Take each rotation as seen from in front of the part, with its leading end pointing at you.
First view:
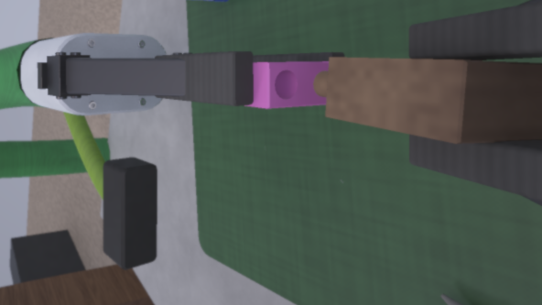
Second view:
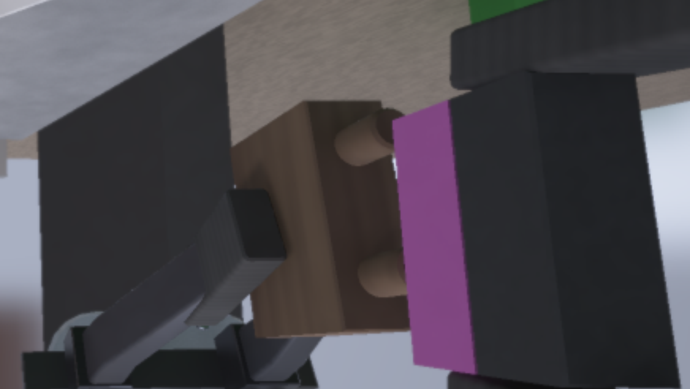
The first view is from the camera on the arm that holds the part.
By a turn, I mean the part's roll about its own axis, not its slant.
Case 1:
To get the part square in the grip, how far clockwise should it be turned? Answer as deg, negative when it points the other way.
0
